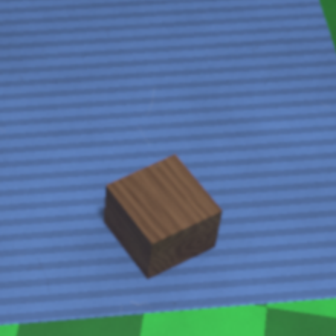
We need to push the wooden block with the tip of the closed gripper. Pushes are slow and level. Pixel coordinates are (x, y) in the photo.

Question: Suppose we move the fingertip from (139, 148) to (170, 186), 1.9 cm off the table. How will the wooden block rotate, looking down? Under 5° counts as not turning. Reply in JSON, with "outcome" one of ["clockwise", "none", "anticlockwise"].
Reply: {"outcome": "clockwise"}
